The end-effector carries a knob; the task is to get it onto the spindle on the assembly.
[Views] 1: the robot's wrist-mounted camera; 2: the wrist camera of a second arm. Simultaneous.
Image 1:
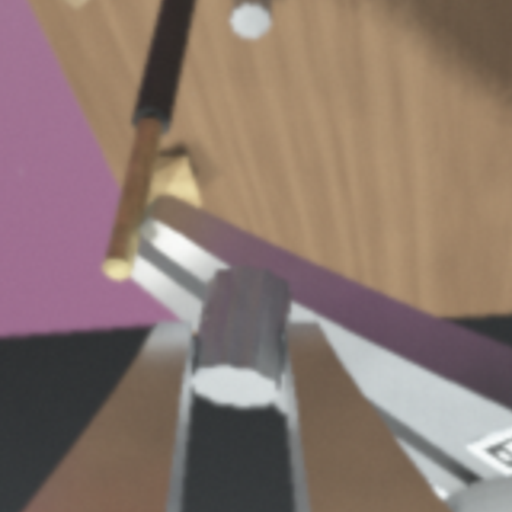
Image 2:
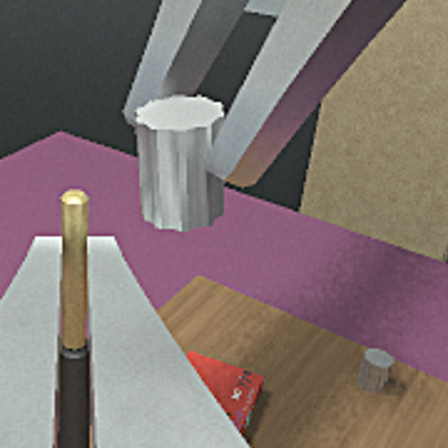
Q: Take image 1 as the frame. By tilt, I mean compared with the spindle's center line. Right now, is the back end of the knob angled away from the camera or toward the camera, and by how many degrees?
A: Away from the camera, 7 degrees
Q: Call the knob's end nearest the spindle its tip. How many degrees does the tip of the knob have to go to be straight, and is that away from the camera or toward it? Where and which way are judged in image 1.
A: 7°, away from the camera
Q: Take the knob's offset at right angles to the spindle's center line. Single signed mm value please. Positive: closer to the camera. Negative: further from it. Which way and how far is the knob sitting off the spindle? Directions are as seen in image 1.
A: 11.6
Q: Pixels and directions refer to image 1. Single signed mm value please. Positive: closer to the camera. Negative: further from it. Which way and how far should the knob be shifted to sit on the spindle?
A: -11.6
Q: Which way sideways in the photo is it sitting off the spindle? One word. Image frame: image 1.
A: right
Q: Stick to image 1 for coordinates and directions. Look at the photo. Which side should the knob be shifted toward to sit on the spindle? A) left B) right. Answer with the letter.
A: A
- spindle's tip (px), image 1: (117, 273)
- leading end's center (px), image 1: (249, 288)
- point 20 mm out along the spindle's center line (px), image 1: (100, 345)
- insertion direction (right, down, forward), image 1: [0.11, -0.81, 0.58]
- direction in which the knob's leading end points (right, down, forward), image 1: [0.15, -0.86, 0.48]
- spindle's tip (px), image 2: (74, 193)
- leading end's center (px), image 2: (182, 209)
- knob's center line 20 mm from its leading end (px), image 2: (179, 127)
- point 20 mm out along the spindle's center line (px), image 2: (75, 119)
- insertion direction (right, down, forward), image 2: [0.00, 0.87, 0.50]
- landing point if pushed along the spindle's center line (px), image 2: (179, 235)
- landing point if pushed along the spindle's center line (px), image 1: (252, 264)
